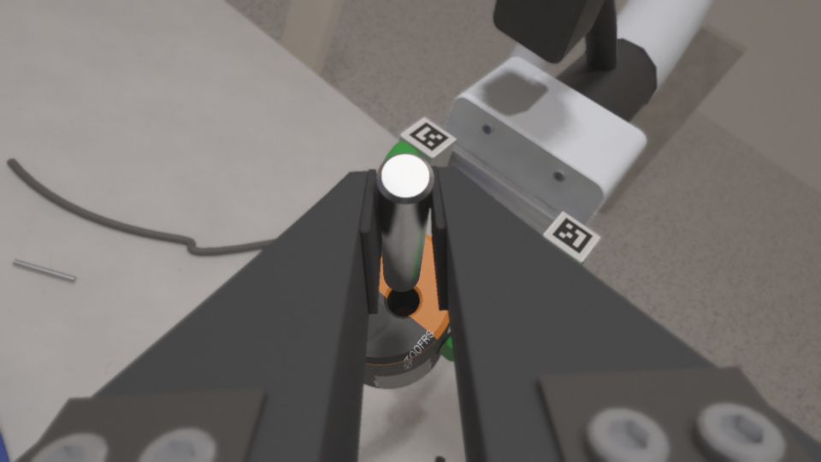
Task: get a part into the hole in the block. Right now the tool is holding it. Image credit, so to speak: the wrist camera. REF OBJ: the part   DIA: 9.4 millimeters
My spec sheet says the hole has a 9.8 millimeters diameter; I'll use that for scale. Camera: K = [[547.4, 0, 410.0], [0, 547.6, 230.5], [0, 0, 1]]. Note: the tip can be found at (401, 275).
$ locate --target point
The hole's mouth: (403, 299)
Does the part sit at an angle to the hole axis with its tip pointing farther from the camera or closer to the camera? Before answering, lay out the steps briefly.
If it were straight, the part would be seen about 19° from end-on
It's seen about 16° from end-on
Its rear end leans 19 - 16 = 3° closer to the camera, so its tip points farther from the camera
So: farther
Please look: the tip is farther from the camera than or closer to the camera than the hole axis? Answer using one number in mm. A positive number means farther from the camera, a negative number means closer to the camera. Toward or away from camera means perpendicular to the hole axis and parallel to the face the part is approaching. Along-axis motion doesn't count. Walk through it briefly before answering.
Tip at (401, 275), hole at (403, 299)
Gap along the axis ≈ 22.4 mm
Pushed straight in, it lands at (403, 299)
Its miss has a component of 0.2 px farther from the camera
Scale that way ≈ 3.28 px/mm
Offset = 0.2 / 3.28 = 0.1 mm
So: 0.1
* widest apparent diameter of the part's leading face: 29 px
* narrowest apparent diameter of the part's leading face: 28 px
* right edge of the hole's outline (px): (419, 298)
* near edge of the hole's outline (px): (404, 316)
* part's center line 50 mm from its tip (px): (404, 192)
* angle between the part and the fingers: 49°
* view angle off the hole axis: 16°
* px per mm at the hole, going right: 3.4
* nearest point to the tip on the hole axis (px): (401, 275)
